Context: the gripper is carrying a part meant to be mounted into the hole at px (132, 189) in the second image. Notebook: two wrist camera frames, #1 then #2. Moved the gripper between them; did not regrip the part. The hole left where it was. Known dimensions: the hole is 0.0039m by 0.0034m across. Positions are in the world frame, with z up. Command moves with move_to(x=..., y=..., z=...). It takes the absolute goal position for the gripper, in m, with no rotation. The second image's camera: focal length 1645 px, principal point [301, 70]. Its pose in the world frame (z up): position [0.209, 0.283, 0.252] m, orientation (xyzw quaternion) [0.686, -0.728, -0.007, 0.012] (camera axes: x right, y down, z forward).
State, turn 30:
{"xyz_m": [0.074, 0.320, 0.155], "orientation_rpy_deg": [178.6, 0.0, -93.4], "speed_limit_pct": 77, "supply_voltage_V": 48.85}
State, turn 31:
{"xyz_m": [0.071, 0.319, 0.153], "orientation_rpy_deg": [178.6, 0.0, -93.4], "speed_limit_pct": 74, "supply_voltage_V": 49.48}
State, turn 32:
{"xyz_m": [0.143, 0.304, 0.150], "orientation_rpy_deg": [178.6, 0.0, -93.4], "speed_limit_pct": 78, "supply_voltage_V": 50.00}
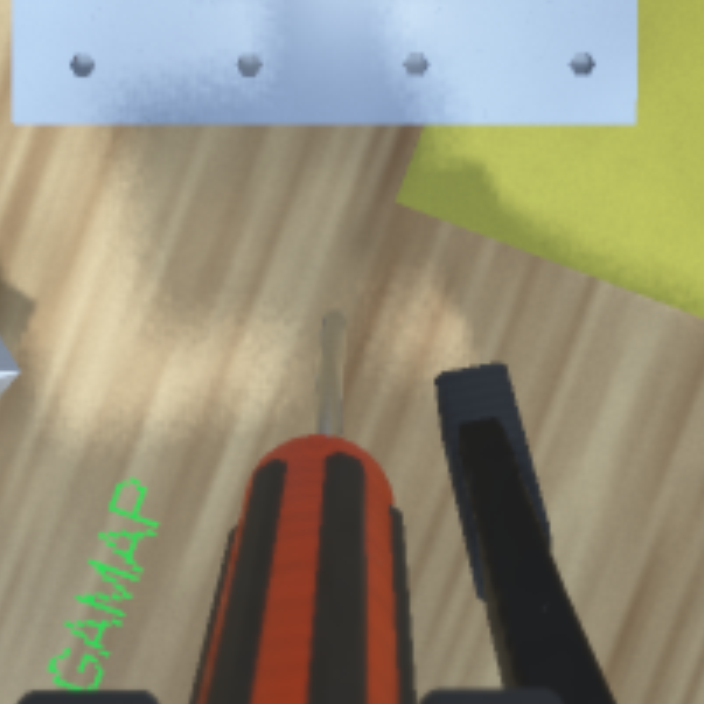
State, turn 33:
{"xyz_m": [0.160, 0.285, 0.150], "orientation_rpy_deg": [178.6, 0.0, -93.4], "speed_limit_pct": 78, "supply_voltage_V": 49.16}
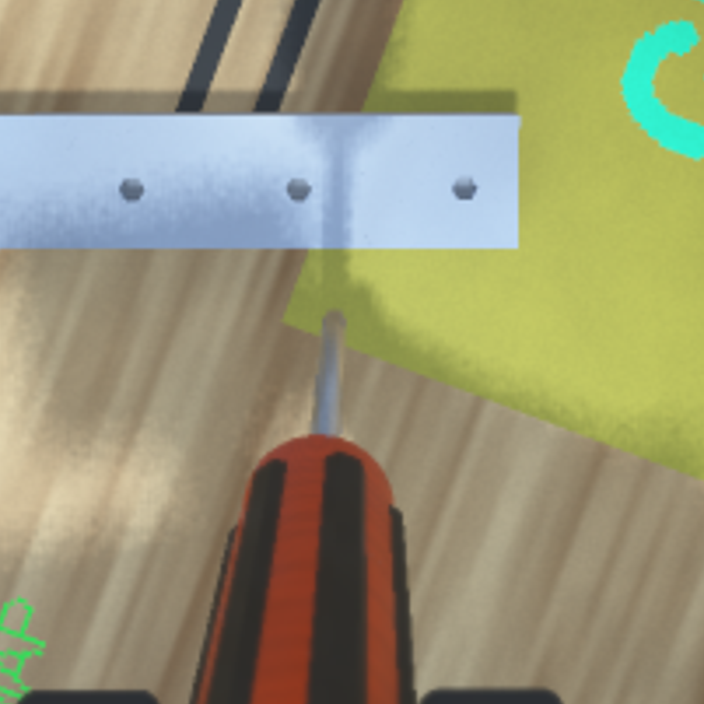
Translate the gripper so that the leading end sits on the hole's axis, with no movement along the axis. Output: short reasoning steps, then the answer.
Now at [0.160, 0.285, 0.150]
Move by [0.021, 0.029, 0.000]
x: 0.160 + 0.021 = 0.181
y: 0.285 + 0.029 = 0.314
z: 0.150 + 0.000 = 0.150
Answer: move_to(x=0.181, y=0.314, z=0.150)
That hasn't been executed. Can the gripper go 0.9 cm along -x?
move_to(x=0.151, y=0.285, z=0.150)
